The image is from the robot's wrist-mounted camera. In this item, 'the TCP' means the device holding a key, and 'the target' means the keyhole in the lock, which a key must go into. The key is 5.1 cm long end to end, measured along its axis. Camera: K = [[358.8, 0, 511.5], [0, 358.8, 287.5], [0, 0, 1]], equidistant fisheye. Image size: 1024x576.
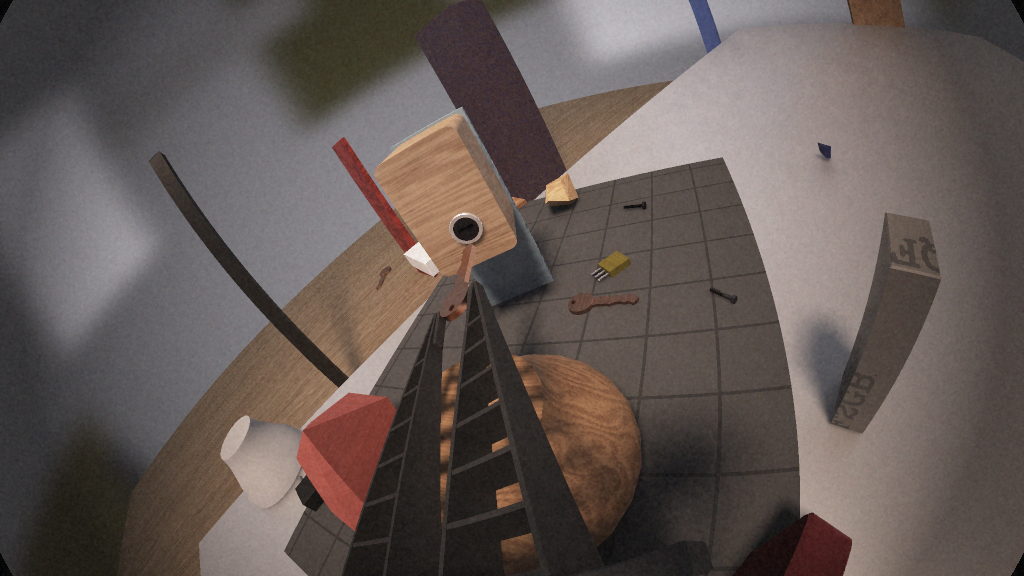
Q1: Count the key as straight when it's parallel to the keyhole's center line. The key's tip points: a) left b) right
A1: b
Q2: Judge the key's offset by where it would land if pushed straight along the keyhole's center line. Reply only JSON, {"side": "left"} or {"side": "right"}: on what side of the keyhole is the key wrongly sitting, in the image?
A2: {"side": "right"}
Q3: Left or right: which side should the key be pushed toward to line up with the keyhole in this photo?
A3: left
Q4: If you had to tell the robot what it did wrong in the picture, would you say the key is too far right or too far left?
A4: I'd say it's too far right.
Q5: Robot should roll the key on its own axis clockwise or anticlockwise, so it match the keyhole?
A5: clockwise
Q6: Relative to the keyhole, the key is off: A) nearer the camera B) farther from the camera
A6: B
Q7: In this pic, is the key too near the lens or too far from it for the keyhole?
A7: Too far
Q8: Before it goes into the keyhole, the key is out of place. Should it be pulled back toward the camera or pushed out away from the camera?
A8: Pulled back
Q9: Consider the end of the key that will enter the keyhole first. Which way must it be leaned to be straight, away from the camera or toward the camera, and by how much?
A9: Away from the camera, 7°
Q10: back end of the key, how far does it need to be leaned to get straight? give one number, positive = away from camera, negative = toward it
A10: -7°
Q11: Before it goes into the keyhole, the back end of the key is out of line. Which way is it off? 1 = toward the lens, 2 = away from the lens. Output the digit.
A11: 2
